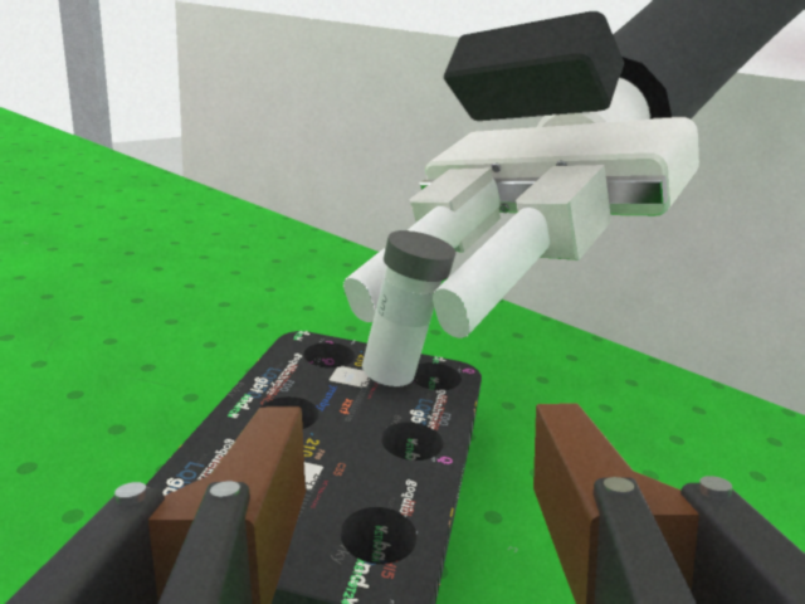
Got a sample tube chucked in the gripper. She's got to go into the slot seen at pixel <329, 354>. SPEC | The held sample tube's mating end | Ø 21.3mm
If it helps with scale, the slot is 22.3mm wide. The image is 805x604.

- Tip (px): [387, 372]
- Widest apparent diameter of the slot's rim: 52 px
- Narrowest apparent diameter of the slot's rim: 25 px
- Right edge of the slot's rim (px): [355, 356]
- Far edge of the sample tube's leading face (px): [387, 359]
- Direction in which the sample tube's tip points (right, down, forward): [-0.23, 0.87, 0.43]
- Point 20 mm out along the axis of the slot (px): [331, 313]
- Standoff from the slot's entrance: 5.9 mm
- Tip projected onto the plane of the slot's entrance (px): [386, 385]
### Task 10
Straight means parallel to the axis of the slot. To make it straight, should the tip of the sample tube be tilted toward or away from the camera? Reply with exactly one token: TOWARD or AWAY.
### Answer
TOWARD
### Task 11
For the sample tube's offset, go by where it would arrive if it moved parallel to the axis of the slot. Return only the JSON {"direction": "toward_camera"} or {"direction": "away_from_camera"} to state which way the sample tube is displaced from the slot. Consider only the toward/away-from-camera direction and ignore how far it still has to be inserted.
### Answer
{"direction": "toward_camera"}
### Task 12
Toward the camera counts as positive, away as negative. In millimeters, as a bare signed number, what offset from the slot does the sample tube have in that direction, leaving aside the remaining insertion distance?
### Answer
21.2
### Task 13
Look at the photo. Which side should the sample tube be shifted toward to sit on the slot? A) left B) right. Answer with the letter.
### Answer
A
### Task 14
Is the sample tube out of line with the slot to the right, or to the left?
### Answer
right
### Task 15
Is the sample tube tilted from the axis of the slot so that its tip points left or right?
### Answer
Left
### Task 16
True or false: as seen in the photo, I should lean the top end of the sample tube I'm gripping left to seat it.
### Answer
True
